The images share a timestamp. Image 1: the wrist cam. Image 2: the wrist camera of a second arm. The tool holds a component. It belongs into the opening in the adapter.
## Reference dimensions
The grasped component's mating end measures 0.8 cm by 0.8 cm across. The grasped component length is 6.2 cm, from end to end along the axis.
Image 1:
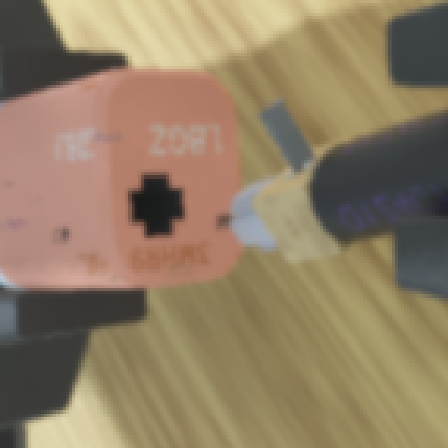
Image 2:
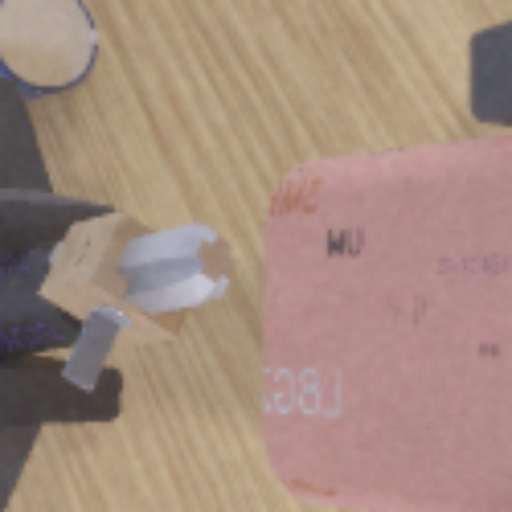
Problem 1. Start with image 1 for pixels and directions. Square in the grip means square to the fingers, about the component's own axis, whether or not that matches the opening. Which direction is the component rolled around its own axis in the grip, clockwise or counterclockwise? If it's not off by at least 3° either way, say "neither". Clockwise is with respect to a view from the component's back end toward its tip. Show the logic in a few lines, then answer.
Across its tip, its midline runs from (234, 205) to (254, 235)
Square in the fingers, that would run from (241, 203) to (246, 239)
So it's rolled about 30° counterclockwise
So: Counterclockwise

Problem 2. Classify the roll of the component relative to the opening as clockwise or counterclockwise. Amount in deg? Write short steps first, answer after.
Across its tip, its midline runs from (234, 205) to (254, 235)
Matched to the opening, that would run from (241, 203) to (246, 239)
So it's rolled about 30° counterclockwise
So: Counterclockwise, 30°

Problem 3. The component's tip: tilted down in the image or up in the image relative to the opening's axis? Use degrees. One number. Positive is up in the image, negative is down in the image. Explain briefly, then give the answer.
Tip at (244, 221)
30 mm back along its center line: (396, 179)
If it were straight, that would be at (404, 207)
The difference has a component of 28.7 px up in the image
At about 8.88 px/mm, that's 28.7 / 8.88 = 3.2 mm
Its back end leans asin(3.2 / 30) = 6° that way, so its tip points down in the image
So: -6

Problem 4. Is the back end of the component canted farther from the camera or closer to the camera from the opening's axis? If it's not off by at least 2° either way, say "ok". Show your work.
Tip at (244, 221)
30 mm back along its center line: (396, 179)
If it were straight, that would be at (404, 207)
The difference has a component of 3.8 px closer to the camera
At about 6.27 px/mm, that's 3.8 / 6.27 = 0.6 mm
Its back end leans asin(0.6 / 30) = 1° that way, so its tip points farther from the camera
So: ok

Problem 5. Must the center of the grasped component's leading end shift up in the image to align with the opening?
Yes

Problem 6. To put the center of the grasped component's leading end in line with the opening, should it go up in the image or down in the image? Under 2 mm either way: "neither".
Up
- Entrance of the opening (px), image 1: (157, 205)
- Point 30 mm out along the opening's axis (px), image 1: (287, 190)
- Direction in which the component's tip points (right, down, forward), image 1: [-0.66, 0.19, 0.72]
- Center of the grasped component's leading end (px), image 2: (216, 259)
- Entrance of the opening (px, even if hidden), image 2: (329, 286)
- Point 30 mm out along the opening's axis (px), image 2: (151, 292)
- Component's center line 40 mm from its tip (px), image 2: (19, 304)
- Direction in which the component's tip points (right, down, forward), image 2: [0.75, -0.11, -0.65]
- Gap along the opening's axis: 19.3 mm
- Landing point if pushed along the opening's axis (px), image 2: (337, 252)
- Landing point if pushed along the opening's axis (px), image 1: (164, 227)

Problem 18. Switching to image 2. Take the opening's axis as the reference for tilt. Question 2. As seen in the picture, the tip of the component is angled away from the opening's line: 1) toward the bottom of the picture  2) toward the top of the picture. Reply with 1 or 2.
2

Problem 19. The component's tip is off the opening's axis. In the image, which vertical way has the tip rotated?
Up
